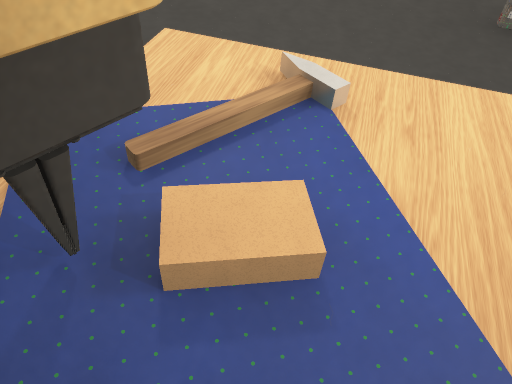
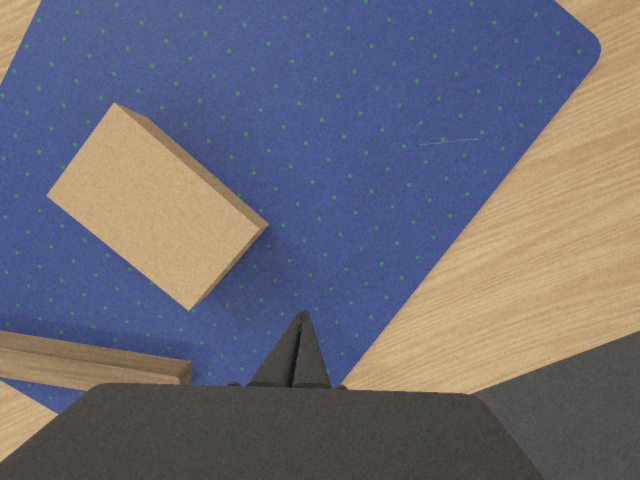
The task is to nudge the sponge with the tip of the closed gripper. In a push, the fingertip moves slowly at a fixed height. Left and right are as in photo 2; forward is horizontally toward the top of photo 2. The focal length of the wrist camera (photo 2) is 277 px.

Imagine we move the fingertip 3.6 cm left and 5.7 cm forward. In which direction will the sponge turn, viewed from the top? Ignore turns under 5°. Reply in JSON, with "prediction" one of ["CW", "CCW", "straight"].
{"prediction": "CCW"}
